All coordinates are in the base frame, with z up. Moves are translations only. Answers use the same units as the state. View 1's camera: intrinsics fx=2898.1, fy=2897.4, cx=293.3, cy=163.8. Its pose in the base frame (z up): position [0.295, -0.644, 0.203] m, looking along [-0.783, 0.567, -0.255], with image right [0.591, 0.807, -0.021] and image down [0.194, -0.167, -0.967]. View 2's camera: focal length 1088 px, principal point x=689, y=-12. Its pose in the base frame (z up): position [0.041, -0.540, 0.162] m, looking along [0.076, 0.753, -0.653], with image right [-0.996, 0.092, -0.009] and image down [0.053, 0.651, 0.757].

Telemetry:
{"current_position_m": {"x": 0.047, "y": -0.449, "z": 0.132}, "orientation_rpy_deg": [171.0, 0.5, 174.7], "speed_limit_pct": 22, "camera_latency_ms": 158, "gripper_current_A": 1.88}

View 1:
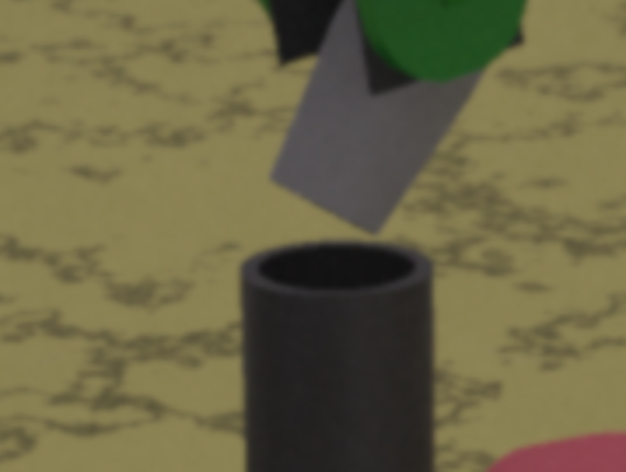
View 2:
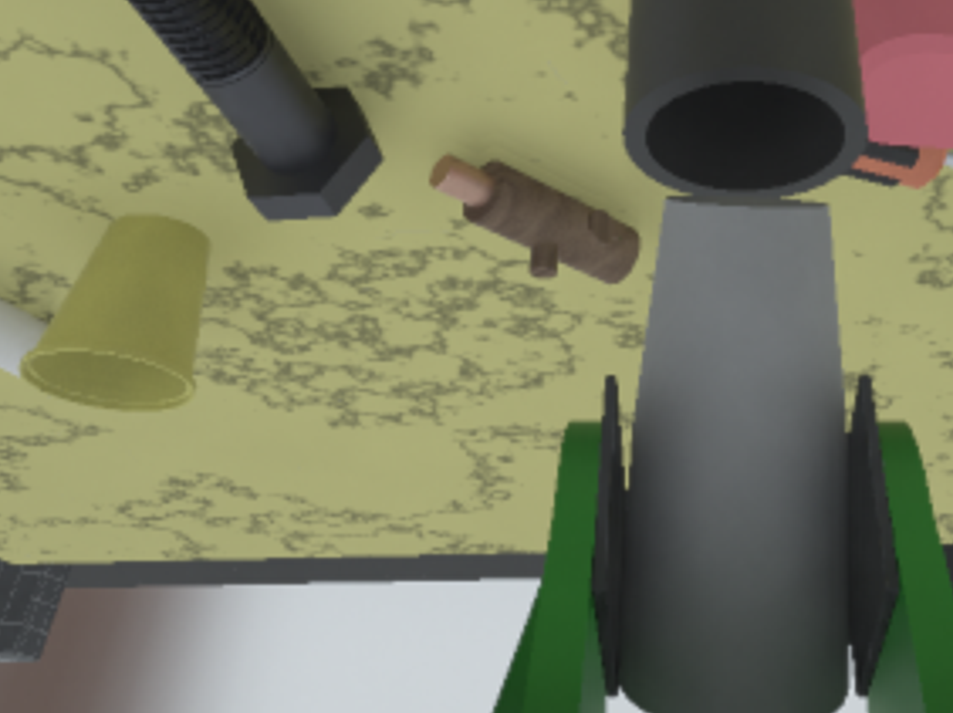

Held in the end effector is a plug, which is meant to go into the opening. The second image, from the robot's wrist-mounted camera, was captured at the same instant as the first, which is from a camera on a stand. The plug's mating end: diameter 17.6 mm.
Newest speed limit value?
22%
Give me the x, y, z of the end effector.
{"x": 0.047, "y": -0.449, "z": 0.132}
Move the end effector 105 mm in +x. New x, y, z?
{"x": 0.152, "y": -0.449, "z": 0.132}
